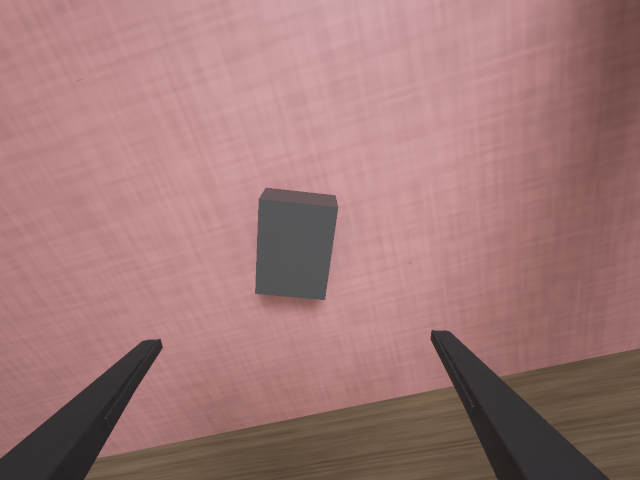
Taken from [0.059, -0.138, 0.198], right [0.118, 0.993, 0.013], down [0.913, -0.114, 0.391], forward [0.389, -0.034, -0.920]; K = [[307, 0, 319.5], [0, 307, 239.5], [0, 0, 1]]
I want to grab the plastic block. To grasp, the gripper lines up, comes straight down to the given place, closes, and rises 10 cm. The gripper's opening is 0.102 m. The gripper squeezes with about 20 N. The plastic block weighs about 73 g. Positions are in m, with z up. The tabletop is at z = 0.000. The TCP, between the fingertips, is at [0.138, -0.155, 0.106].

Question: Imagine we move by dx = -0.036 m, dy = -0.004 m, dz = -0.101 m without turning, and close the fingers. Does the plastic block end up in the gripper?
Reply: No

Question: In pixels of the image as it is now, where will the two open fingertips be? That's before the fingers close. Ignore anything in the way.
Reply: [210, 188] and [371, 183]

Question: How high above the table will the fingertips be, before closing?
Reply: 0.005 m

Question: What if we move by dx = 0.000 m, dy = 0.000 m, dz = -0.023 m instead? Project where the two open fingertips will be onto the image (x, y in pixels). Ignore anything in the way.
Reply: [185, 307] and [413, 300]

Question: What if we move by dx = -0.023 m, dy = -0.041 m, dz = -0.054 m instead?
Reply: [118, 242] and [315, 236]

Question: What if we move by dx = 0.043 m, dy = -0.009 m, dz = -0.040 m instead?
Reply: [204, 354] and [388, 348]

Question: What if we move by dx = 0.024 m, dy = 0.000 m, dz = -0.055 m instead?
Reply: [219, 307] and [396, 302]

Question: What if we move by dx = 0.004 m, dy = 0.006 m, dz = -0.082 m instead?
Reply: [233, 255] and [395, 250]

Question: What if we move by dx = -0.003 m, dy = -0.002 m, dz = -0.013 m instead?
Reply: [168, 316] and [414, 308]

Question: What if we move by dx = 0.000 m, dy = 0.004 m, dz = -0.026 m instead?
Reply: [196, 302] and [419, 295]
